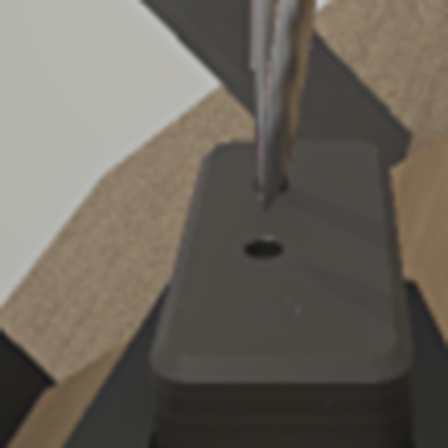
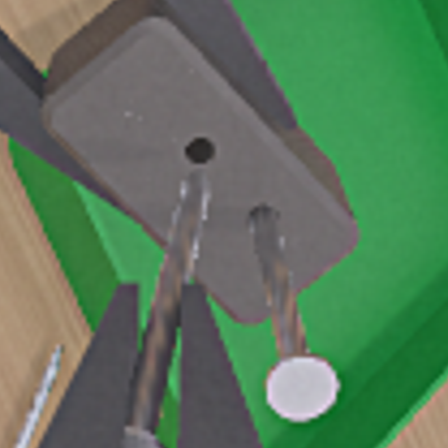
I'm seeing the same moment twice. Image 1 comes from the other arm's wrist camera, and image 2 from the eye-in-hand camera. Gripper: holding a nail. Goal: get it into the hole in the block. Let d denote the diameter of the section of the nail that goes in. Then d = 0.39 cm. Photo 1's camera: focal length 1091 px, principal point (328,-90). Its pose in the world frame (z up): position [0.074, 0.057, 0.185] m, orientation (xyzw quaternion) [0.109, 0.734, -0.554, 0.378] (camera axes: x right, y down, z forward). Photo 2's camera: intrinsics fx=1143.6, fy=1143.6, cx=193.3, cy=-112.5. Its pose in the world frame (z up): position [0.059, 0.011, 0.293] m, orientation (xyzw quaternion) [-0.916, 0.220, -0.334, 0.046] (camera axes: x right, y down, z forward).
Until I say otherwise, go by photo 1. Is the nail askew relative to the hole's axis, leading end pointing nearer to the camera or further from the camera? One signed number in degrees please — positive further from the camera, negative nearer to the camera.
+6

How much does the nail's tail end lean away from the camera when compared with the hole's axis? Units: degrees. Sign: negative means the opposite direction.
-6

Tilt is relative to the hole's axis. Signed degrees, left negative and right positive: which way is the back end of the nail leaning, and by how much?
+8°

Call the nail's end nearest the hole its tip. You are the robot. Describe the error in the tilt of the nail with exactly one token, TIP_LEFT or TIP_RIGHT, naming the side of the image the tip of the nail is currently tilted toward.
TIP_LEFT

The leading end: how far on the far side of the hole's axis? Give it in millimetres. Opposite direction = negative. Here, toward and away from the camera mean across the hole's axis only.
0
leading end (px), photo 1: (266,209)
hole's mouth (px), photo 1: (264,247)
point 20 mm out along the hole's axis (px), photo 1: (261,80)
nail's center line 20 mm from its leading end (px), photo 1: (290,49)
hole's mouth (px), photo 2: (199,152)
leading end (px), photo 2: (201,168)
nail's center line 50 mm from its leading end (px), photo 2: (147,390)
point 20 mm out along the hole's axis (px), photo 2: (208,218)
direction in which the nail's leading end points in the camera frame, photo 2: [0.12, -0.24, 0.96]
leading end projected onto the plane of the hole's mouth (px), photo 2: (199,154)
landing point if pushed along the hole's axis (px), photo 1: (266,246)
